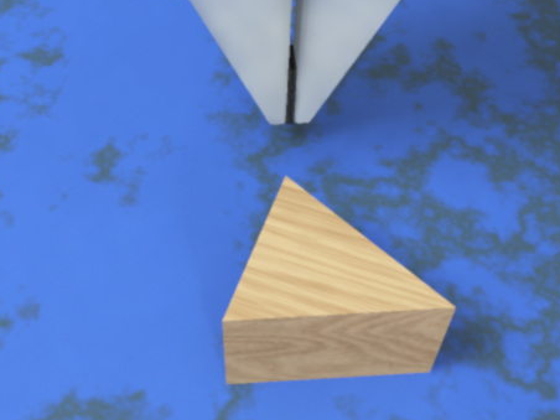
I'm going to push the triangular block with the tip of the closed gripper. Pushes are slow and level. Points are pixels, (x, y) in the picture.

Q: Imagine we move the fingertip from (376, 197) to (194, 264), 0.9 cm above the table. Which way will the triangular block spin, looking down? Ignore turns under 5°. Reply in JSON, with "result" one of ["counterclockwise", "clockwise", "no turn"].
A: {"result": "counterclockwise"}

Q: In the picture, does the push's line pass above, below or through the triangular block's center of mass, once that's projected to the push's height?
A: Above it

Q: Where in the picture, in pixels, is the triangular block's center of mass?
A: (315, 300)

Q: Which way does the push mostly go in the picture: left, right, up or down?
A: left
